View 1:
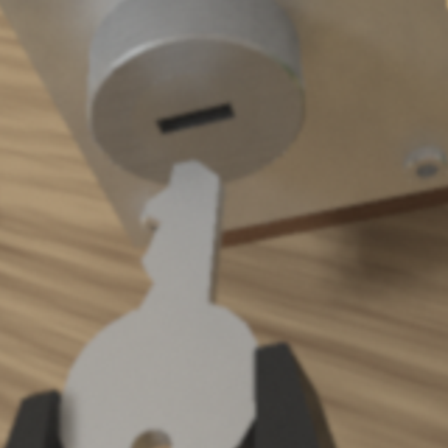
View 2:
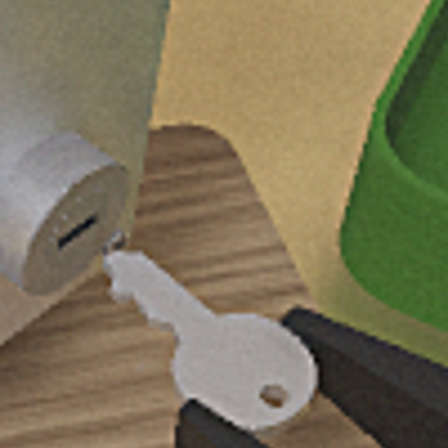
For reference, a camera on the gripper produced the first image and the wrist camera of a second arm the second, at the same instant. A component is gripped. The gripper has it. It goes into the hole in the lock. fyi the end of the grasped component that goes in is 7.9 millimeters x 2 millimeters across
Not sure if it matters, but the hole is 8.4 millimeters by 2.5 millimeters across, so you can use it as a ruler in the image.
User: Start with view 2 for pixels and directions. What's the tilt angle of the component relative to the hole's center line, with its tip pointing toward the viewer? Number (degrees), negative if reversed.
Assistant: -4
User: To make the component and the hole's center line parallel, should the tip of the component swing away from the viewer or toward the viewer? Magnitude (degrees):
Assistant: 4 deg toward
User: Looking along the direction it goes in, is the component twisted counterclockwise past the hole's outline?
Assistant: Yes.
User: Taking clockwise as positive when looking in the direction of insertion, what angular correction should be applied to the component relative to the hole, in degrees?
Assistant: 4°
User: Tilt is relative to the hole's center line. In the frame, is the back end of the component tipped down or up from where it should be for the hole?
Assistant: down
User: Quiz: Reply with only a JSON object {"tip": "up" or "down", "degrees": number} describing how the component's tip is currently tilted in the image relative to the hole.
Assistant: {"tip": "up", "degrees": 4}
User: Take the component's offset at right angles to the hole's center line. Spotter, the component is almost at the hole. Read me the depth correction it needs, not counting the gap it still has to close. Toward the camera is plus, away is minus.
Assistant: -0.6 mm
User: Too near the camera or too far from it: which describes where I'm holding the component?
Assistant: Too near the camera.
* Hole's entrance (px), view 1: (195, 118)
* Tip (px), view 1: (188, 168)
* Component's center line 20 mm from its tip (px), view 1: (171, 327)
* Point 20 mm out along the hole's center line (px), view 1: (199, 266)
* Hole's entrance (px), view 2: (77, 231)
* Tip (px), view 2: (108, 259)
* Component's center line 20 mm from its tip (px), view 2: (204, 342)
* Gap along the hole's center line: 7.0 mm
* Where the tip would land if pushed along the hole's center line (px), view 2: (73, 233)
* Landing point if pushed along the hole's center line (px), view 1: (187, 119)
